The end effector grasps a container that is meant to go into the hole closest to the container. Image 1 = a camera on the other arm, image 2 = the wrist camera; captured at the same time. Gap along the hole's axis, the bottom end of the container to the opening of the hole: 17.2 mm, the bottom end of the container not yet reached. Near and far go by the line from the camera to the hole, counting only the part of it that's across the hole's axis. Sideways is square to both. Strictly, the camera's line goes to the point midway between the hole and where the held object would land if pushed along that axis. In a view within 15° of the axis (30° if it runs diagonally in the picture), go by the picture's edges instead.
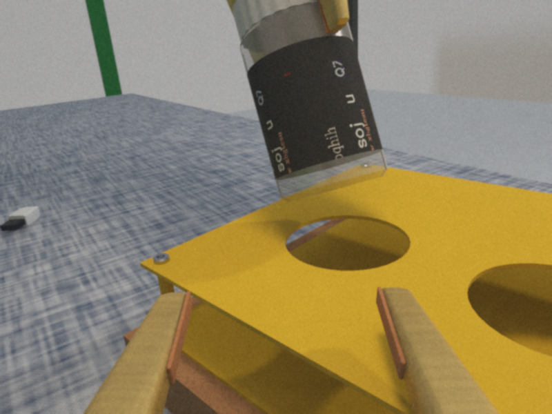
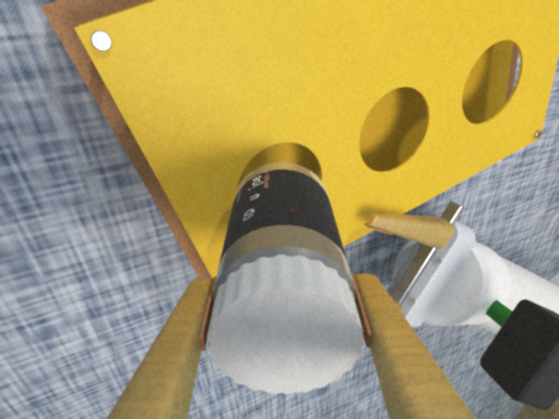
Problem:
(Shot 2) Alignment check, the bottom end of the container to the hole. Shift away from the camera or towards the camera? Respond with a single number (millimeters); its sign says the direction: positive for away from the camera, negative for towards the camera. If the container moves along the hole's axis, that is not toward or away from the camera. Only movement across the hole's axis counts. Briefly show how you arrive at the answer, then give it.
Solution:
Shot 2: leading end at (281, 204), hole at (281, 187)
Shot 1: leading end at (334, 189), hole at (346, 239)
Let g be the gap along the axis, d the offset away from shot 2's camera, and s the offset to the right in shot 2
s ≈ -5.4 mm
In shot 2 it looks 5.1 mm out along the axis: 0.59 g + 0.81 d + 0.02 s = 5.1
In shot 1 it looks 18.5 mm out along the axis: 0.9 g - 0.43 d - 0.1 s = 18.5
Solving: g = 17.1 mm, d = -6.0 mm
Final answer: 6.0

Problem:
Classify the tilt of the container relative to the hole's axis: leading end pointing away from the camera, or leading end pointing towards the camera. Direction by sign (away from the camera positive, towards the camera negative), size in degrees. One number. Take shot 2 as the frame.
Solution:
16

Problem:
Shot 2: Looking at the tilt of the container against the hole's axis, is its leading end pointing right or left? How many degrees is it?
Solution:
18° right
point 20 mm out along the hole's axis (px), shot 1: (345, 188)
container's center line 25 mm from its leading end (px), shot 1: (317, 124)
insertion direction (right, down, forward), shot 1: [0.07, 0.93, 0.37]
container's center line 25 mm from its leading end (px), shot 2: (282, 236)
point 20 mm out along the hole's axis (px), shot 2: (300, 206)
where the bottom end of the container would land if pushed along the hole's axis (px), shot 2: (266, 188)
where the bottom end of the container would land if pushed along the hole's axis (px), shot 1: (335, 231)

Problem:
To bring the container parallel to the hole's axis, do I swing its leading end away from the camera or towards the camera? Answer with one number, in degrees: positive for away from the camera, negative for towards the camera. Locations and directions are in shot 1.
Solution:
20

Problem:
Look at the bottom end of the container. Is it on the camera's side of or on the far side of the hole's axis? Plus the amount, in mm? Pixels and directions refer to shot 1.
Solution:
7.1 mm to the far side

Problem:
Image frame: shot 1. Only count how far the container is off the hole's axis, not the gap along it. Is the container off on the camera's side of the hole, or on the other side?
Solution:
the other side
